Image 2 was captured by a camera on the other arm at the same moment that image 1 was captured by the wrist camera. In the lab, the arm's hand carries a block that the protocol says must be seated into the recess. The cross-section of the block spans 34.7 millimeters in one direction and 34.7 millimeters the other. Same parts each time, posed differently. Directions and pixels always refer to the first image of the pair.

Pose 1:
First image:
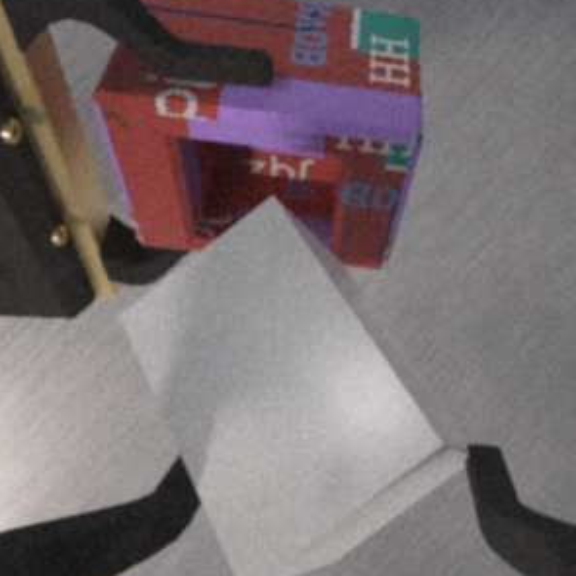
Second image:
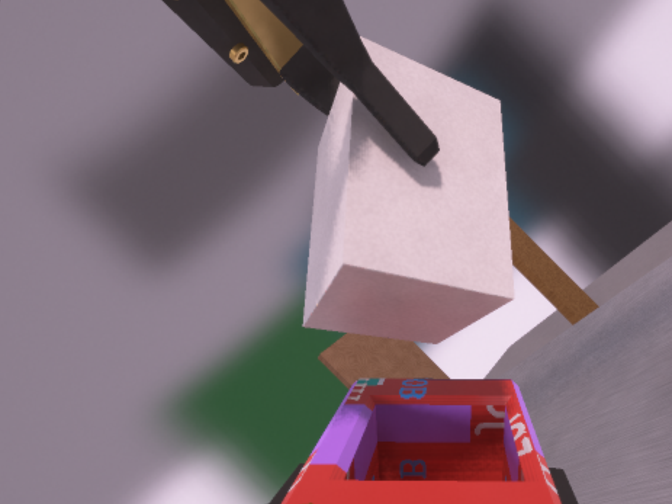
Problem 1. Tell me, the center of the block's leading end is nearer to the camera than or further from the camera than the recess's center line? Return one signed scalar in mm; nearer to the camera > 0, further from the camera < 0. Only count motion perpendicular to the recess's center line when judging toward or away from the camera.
+7.6
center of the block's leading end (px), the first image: (244, 285)
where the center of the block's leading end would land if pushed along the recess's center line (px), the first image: (262, 185)
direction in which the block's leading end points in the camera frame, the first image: [-0.53, -0.73, 0.44]

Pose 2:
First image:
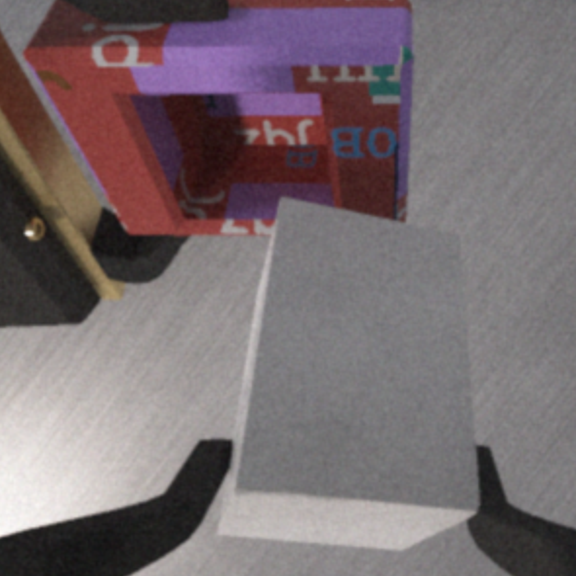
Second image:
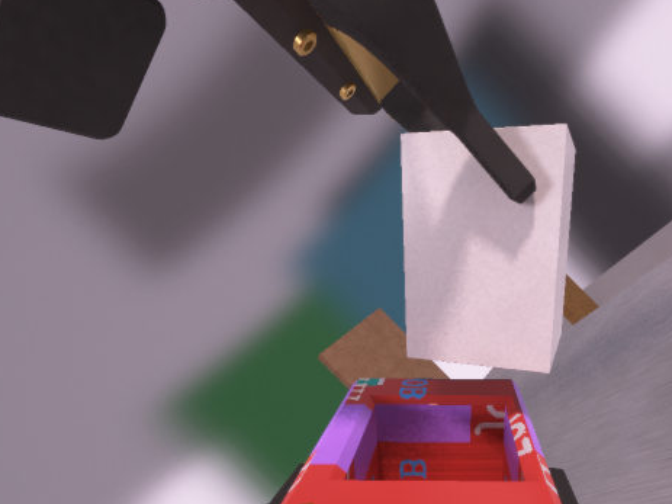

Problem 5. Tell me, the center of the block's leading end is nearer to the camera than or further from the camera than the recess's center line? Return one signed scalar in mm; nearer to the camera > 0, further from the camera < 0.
-8.9

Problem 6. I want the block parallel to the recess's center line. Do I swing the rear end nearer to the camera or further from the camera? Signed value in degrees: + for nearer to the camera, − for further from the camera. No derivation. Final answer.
0
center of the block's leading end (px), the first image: (349, 266)
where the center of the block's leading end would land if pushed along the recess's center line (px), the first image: (353, 215)
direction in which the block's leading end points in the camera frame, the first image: [0.03, -0.82, 0.57]

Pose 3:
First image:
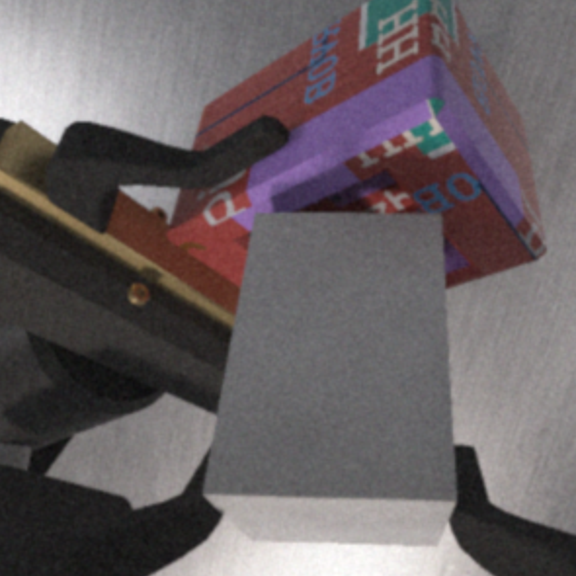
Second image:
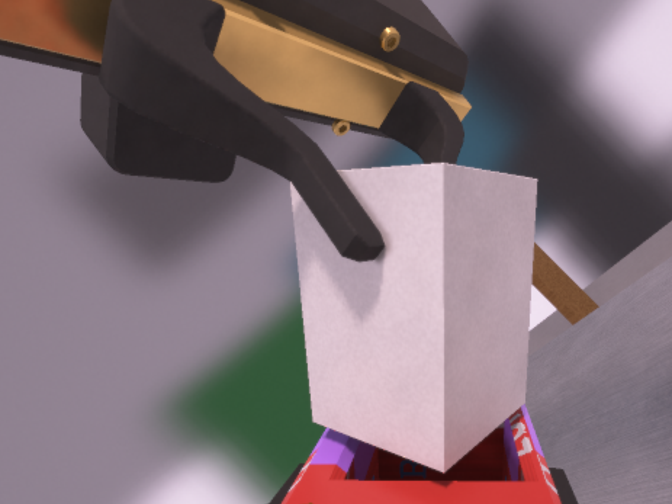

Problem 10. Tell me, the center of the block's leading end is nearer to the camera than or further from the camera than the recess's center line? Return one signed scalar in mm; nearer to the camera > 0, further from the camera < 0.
+2.5

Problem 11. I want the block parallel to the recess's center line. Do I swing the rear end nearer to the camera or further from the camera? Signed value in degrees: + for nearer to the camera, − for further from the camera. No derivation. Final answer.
0
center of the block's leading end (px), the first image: (352, 266)
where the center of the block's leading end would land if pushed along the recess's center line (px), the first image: (353, 249)
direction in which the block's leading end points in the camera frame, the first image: [0.03, -0.82, 0.57]

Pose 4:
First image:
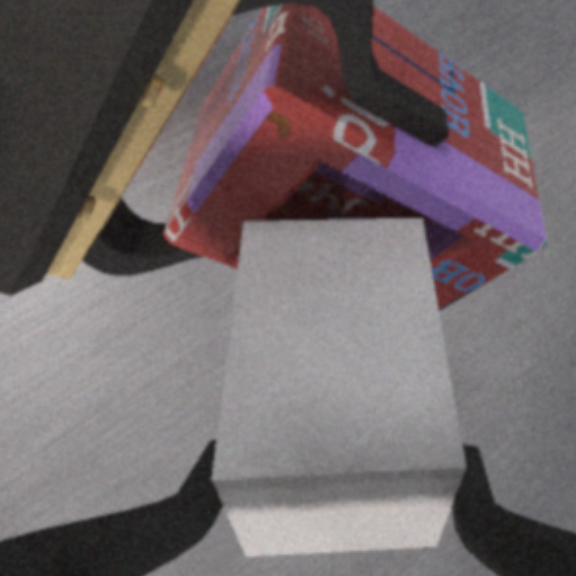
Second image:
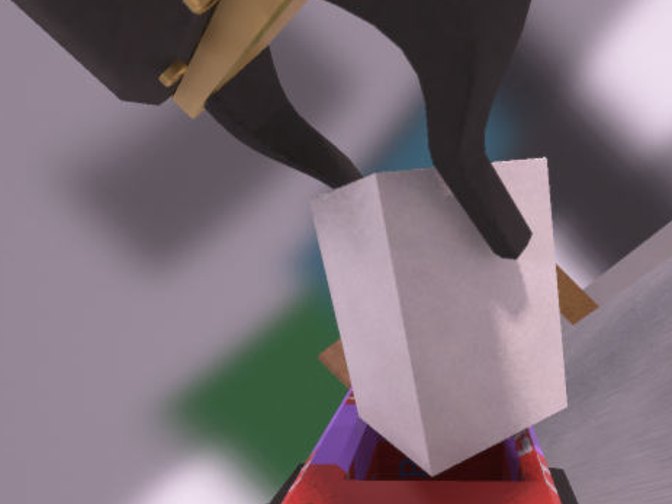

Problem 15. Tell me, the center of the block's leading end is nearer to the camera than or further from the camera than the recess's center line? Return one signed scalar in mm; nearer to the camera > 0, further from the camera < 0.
-4.0

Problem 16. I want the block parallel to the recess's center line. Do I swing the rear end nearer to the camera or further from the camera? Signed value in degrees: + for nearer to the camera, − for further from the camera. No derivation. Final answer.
-7
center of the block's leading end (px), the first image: (335, 278)
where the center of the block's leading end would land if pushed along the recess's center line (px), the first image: (336, 262)
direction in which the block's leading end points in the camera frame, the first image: [-0.06, -0.75, 0.66]

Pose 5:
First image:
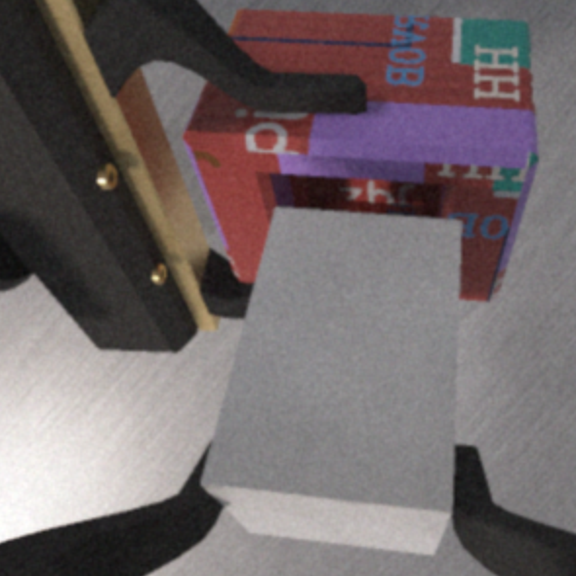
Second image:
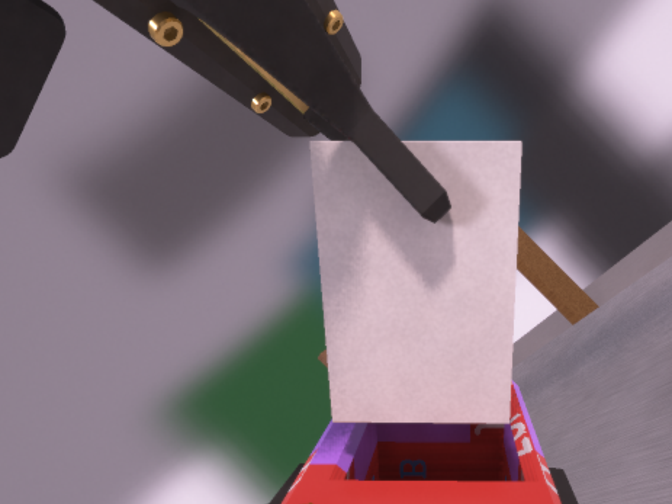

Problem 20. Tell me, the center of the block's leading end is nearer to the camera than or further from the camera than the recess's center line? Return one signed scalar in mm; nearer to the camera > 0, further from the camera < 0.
+3.1

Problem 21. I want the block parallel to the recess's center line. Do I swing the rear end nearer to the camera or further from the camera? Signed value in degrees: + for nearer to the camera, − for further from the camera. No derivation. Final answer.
0
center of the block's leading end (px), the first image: (369, 267)
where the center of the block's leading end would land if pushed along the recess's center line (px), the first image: (374, 234)
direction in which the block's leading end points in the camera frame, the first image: [0.12, -0.82, 0.56]

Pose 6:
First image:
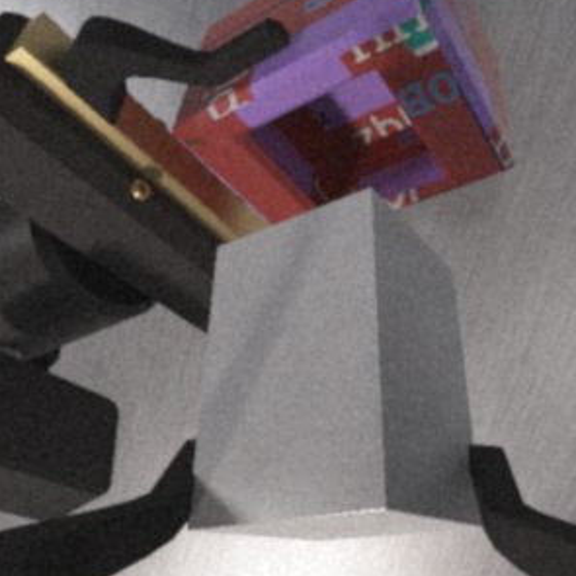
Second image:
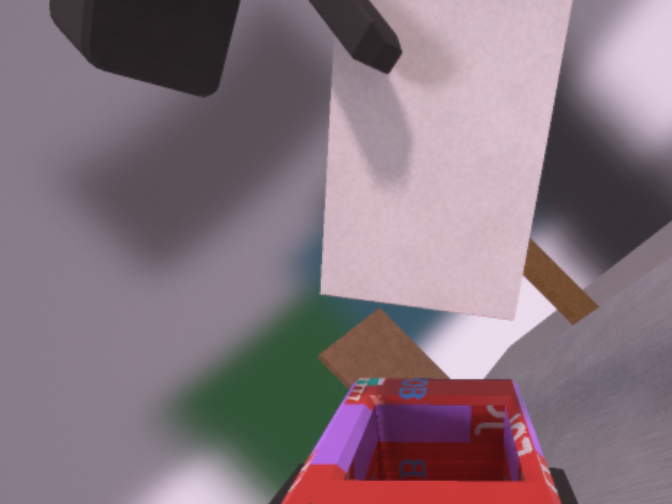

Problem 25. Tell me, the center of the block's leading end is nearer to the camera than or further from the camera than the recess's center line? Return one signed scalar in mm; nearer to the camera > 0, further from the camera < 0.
+3.4

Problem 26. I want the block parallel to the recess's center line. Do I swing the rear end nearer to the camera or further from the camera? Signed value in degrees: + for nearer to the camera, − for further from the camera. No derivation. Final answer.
+6
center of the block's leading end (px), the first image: (341, 258)
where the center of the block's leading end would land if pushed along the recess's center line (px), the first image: (350, 150)
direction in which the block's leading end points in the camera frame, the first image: [-0.03, -0.88, 0.48]
